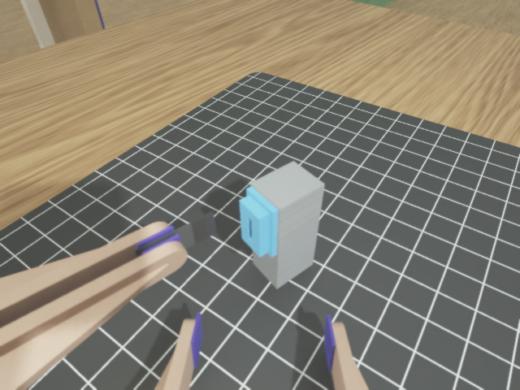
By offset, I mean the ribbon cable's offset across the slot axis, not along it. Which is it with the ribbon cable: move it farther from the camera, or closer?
Move it closer to the camera, 2.3 mm.
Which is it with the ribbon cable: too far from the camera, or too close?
Too far from the camera, 2.3 mm.
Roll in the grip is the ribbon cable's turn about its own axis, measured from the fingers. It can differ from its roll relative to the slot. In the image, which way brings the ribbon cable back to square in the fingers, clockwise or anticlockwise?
clockwise
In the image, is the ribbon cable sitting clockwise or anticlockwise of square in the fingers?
anticlockwise
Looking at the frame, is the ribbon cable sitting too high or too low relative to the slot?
Too high
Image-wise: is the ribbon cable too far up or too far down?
Too far up
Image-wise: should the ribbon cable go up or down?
Down
